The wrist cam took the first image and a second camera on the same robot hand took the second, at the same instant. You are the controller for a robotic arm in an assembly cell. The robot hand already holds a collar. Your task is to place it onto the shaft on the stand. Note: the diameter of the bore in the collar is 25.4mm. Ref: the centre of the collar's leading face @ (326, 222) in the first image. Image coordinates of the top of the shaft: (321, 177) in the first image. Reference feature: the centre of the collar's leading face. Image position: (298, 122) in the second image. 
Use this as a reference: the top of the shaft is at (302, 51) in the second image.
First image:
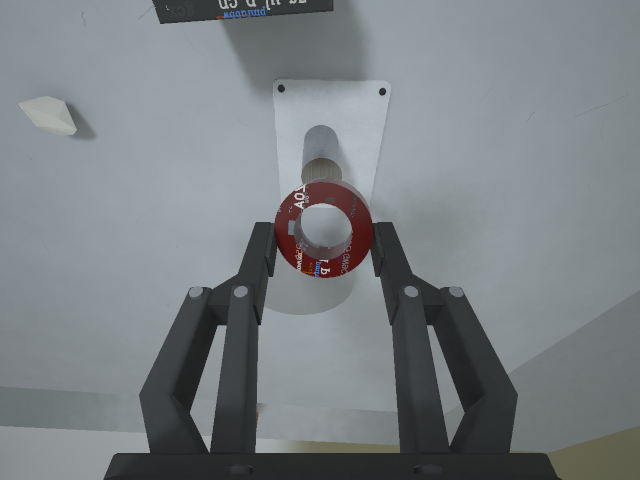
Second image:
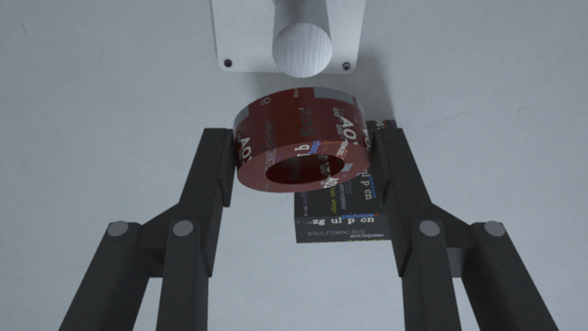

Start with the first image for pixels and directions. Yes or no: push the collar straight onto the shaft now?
No. Swing the collar's rear end 6° right and 24° away from the camera, pivoting on its leading end. Shift the collar 0.0020 m left and 0.0011 m away from the camera. Then slide it straight on.
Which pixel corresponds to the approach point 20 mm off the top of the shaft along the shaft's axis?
(321, 195)
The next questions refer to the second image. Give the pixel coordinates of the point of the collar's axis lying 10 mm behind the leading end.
(302, 149)
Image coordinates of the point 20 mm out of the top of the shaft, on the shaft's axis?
(302, 78)
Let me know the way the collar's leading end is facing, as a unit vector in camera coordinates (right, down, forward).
[-0.13, -0.92, 0.37]
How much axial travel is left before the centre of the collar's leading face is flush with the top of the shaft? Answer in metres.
0.0447 m
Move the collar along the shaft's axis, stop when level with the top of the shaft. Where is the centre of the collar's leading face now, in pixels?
(297, 54)
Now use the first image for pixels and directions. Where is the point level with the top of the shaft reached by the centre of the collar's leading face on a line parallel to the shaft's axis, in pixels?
(324, 175)
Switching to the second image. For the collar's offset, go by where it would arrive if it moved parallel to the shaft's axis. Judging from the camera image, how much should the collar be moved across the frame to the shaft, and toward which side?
2.0 mm toward the right
